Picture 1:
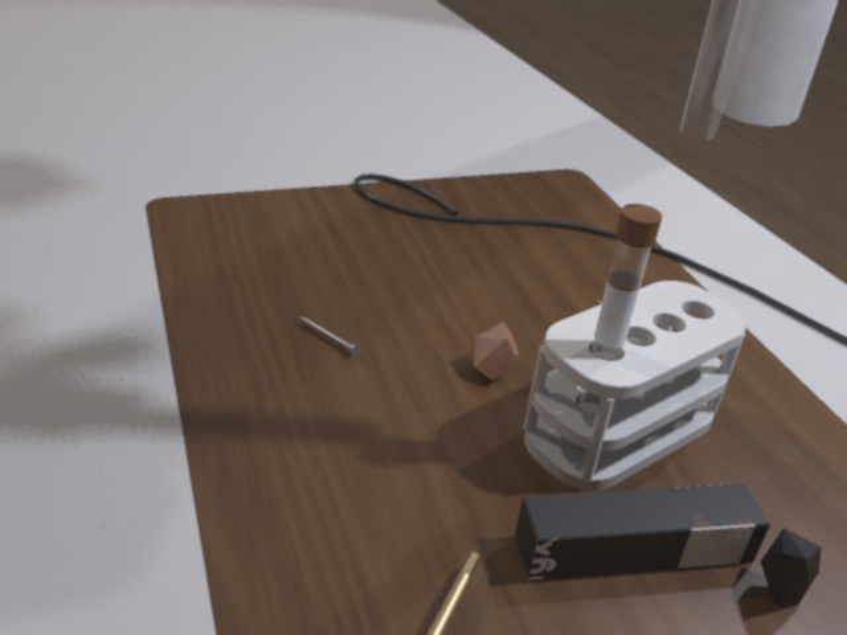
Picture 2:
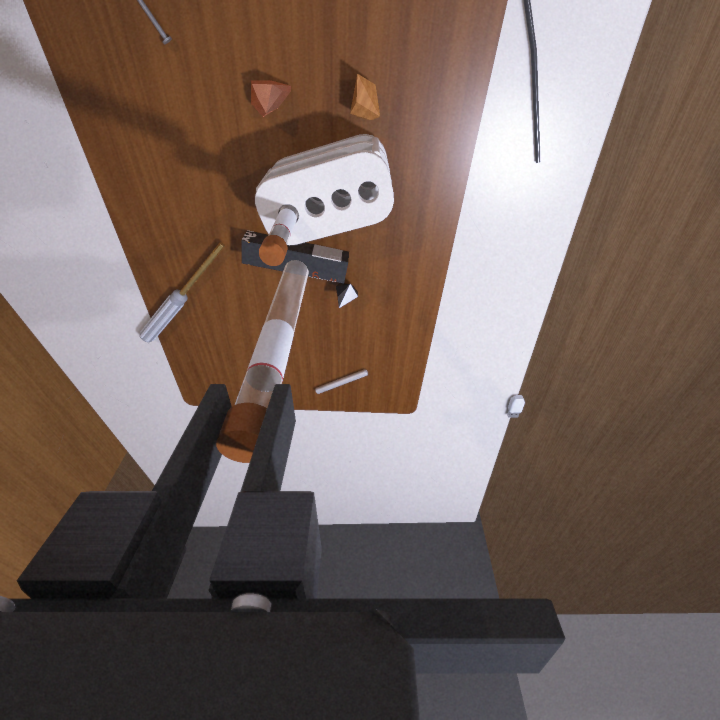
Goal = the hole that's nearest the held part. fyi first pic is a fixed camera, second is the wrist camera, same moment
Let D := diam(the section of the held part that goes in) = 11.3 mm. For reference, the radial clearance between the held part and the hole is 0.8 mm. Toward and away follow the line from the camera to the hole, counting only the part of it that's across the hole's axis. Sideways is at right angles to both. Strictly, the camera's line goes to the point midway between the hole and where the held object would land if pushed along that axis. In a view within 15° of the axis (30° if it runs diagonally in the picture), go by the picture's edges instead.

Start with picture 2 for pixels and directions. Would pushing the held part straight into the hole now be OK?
Not yet. Tilt the held part's tail end 2.4 degrees further from the camera, pivoting on its leading end. Then slide it straight in.

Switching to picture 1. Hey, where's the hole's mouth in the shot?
[638, 335]

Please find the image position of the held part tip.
[697, 134]

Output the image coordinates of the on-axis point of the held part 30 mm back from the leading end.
[721, 41]

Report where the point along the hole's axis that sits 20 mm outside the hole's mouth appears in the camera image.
[651, 291]

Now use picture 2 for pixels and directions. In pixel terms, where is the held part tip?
[296, 270]

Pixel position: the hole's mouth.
[314, 207]

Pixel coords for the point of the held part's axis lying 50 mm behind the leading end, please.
[278, 330]

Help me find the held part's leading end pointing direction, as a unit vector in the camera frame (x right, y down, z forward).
[-0.01, -0.63, 0.77]

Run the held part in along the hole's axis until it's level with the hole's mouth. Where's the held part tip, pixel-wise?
[314, 208]

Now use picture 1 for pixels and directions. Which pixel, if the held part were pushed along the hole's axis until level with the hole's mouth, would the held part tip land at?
[640, 336]
